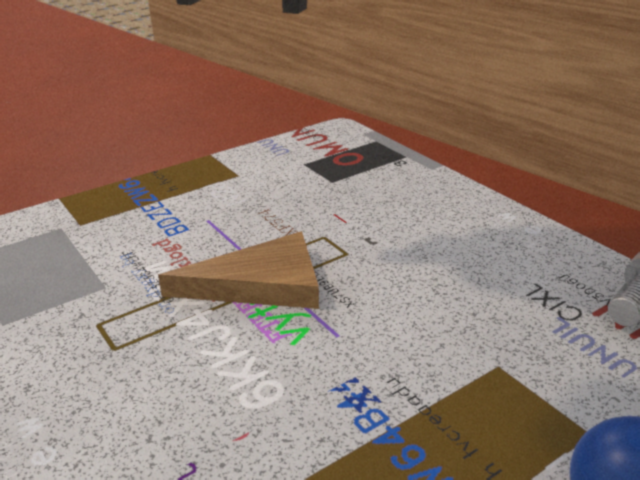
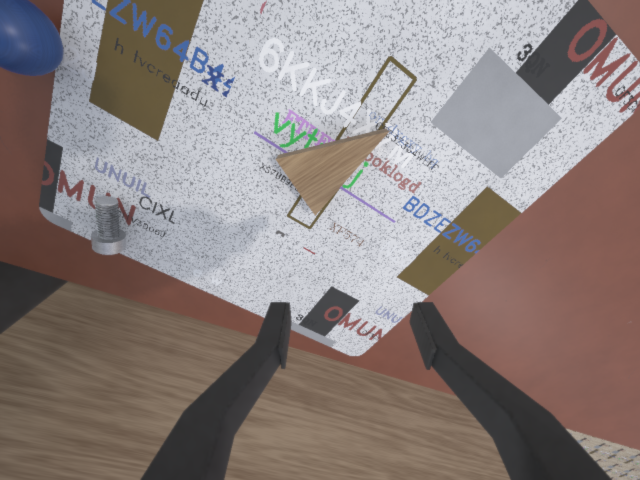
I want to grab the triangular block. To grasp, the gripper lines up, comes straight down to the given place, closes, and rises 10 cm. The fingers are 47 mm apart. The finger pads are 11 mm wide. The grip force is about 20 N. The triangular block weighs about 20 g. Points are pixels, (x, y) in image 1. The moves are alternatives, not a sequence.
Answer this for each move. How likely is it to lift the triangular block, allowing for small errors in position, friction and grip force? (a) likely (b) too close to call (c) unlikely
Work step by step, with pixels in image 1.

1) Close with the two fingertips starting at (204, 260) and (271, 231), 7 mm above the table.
Way in: clear.
Between the pads: nothing. They close 6 mm to the side of it.
Answer: c

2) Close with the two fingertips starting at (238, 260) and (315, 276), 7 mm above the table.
Way in: a finger hits the triangular block at (230, 252).
Answer: c
